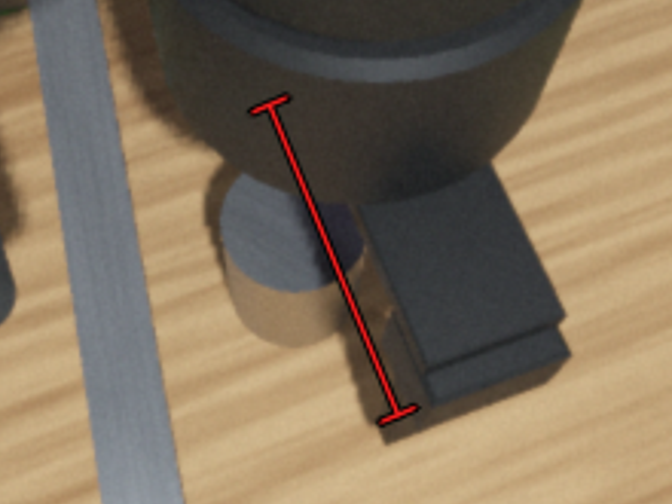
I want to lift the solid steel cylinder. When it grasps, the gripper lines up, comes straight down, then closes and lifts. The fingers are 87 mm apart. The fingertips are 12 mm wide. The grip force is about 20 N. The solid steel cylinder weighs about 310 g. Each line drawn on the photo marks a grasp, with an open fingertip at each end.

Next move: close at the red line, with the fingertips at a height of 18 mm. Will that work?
Yes
